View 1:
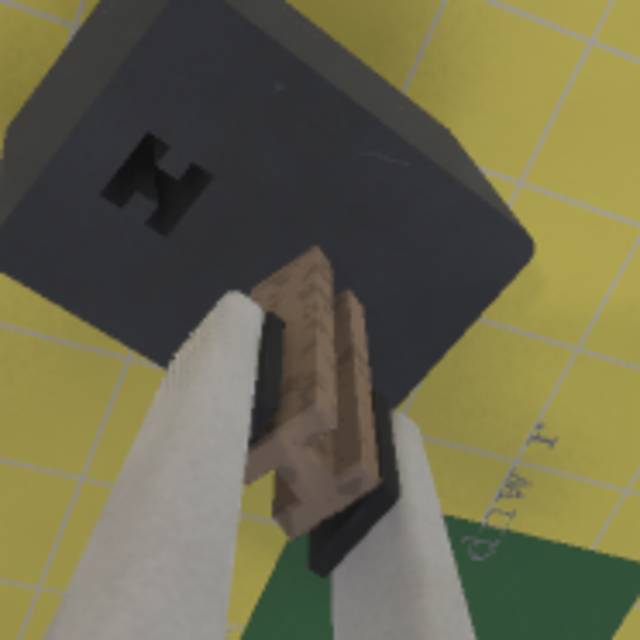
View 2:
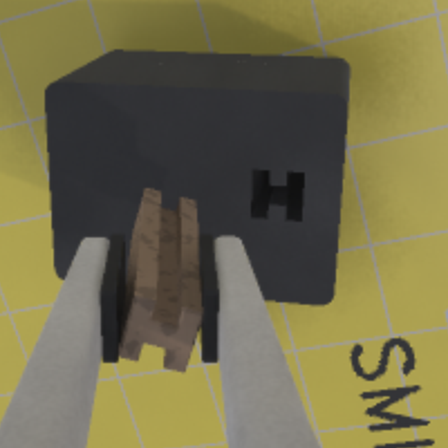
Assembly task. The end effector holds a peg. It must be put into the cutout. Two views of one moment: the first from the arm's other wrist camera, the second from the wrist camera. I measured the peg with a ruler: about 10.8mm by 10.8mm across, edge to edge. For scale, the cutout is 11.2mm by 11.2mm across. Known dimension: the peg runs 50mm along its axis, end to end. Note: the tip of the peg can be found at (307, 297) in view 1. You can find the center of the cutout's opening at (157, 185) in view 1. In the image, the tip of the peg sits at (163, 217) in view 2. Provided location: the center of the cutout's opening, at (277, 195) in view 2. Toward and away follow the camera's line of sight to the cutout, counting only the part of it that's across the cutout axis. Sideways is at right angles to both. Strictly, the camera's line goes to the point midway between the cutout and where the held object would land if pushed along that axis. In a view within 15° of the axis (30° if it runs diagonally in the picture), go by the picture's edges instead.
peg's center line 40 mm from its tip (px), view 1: (304, 430)
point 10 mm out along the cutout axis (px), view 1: (161, 215)
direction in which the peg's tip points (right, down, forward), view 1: [-0.01, -0.34, 0.94]
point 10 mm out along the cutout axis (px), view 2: (272, 211)
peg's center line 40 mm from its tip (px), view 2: (161, 306)
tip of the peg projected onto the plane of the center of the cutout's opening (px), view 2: (176, 198)
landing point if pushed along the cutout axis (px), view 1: (293, 258)
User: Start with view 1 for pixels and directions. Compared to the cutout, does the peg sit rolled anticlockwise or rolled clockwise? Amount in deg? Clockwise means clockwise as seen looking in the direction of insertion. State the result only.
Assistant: clockwise, 16 degrees
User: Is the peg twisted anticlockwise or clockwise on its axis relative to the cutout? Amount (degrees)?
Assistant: clockwise, 16 degrees
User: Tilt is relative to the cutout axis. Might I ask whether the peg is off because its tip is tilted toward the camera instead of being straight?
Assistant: No
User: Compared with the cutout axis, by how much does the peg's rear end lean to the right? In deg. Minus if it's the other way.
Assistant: -8
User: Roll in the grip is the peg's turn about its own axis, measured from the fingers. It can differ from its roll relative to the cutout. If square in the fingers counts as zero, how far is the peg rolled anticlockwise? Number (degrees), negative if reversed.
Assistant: -16
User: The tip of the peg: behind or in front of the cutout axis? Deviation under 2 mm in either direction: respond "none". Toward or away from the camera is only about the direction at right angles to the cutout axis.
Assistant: behind
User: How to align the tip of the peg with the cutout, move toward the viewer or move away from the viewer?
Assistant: toward
